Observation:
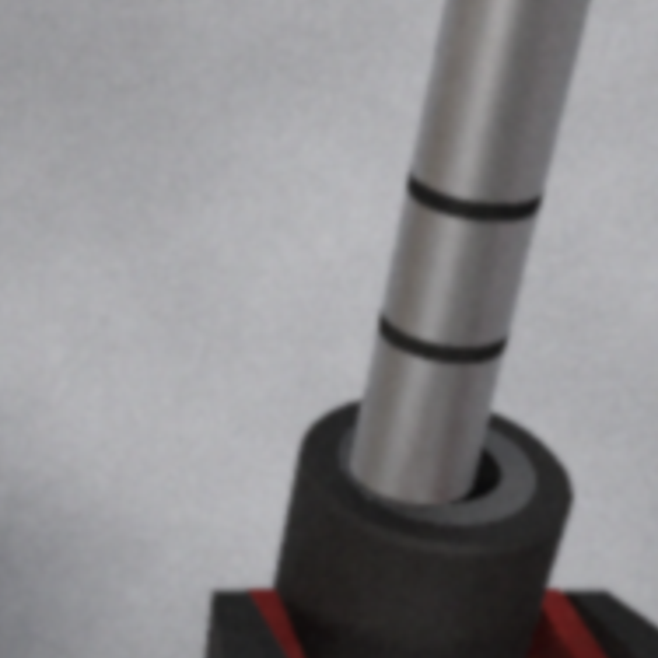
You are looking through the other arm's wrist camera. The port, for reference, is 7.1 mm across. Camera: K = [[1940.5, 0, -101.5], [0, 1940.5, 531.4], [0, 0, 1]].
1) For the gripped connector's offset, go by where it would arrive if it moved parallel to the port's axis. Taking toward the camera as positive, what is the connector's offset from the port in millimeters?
5 mm

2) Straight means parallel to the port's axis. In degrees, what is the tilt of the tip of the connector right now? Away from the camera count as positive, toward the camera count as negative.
-5°

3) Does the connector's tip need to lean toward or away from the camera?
It needs to lean away from the camera.

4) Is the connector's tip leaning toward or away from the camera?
It's leaning toward the camera.

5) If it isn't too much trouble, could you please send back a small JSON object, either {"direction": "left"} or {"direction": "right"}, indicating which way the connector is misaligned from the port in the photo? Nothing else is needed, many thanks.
{"direction": "left"}

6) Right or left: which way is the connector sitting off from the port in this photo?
left
